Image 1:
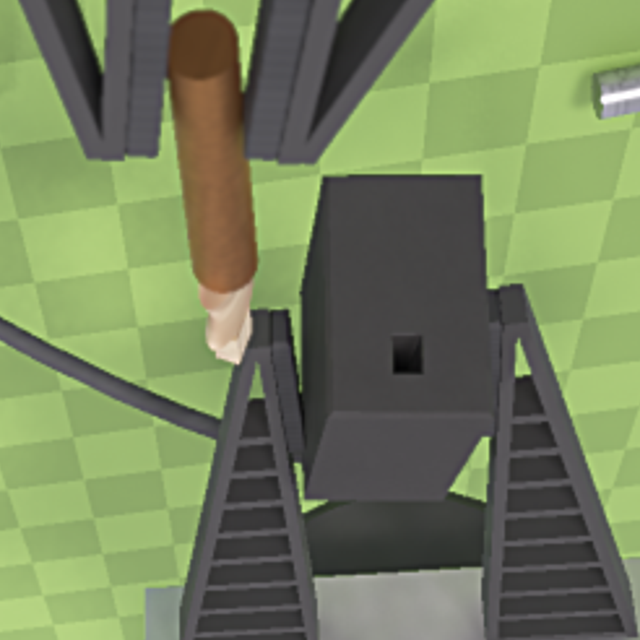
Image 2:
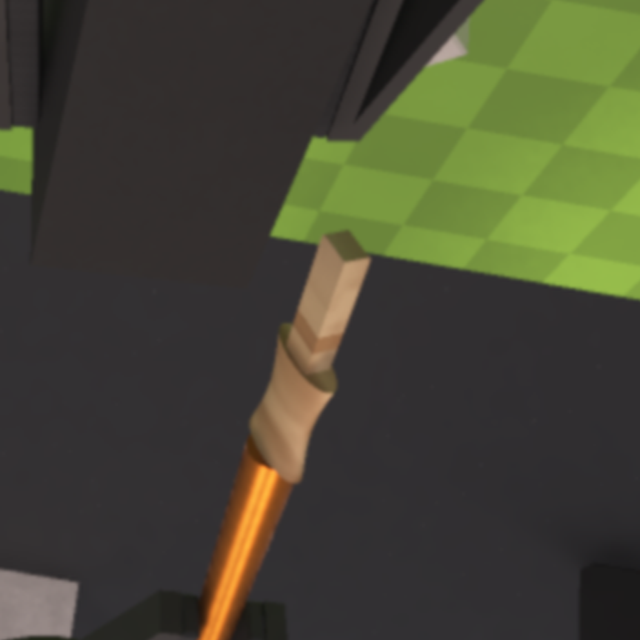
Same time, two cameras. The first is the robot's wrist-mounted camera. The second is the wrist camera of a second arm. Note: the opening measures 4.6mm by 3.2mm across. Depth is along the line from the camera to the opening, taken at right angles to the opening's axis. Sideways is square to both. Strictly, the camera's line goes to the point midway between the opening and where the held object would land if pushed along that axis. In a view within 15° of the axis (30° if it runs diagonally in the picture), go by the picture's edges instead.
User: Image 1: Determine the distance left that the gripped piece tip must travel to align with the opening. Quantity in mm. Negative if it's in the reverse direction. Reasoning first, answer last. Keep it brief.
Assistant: Tip at (233, 344), opening at (407, 353)
Gap along the axis ≈ 1.2 mm
Pushed straight in, it lands at (233, 348)
Its miss has a component of 170.0 px left
Scale that way ≈ 9.04 px/mm
Offset = 170.0 / 9.04 = 18.8 mm
Final answer: -18.8

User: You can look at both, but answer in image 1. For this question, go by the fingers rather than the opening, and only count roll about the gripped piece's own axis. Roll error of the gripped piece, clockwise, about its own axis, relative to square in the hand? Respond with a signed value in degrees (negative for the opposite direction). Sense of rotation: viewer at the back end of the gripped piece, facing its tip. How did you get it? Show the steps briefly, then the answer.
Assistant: Across its tip, its midline runs from (222, 340) to (245, 348)
Square in the fingers, that would run from (221, 344) to (245, 344)
So it's rolled about 19° clockwise
Final answer: 19

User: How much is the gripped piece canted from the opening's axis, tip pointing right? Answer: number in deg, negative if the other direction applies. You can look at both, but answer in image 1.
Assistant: 2

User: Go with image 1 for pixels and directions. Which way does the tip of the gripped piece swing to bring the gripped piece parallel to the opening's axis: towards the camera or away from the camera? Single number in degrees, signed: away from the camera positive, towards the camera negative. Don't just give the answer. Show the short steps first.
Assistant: Tip at (233, 344)
50 mm back along its center line: (214, 167)
If it were straight, that would be at (257, 107)
The difference has a component of 65.5 px towards the camera
At about 11.54 px/mm, that's 65.5 / 11.54 = 5.7 mm
Its back end leans asin(5.7 / 50) = 7° that way, so its tip points away from the camera
Final answer: -7

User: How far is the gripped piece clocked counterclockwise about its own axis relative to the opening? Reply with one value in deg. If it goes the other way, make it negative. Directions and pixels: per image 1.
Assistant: -20

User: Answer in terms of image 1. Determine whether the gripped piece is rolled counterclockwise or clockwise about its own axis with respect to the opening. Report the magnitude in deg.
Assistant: clockwise, 20°
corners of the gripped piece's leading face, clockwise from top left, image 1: (228, 324), (251, 331), (239, 364), (216, 357)
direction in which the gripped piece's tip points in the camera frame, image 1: [0.13, 0.15, 0.98]
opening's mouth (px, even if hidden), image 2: (137, 216)
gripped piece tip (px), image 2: (346, 245)
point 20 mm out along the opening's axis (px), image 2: (93, 360)
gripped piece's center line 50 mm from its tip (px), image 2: (233, 568)
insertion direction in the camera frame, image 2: [0.15, -0.55, -0.82]
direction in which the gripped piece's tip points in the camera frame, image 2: [0.08, -0.63, -0.77]
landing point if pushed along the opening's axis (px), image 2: (351, 236)
